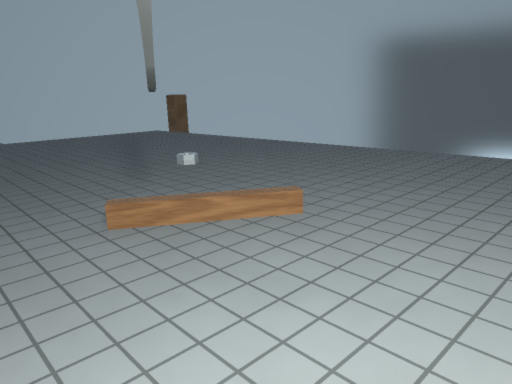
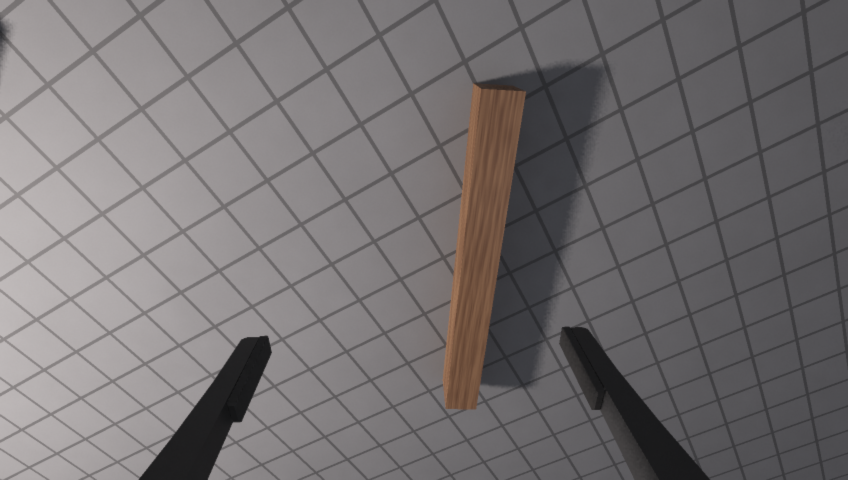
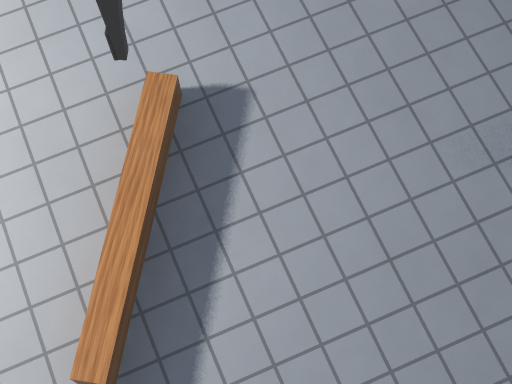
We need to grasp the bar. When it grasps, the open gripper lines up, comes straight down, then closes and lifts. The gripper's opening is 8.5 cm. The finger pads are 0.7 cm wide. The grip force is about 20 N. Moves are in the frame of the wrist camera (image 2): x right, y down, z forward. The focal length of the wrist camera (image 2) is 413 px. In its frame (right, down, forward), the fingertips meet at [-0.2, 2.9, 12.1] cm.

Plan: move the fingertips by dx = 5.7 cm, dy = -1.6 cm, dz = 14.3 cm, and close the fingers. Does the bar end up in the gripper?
Yes

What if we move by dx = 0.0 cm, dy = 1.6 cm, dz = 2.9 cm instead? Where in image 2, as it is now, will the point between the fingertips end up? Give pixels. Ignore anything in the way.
[417, 364]

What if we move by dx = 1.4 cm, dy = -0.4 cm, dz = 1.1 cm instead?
[459, 318]
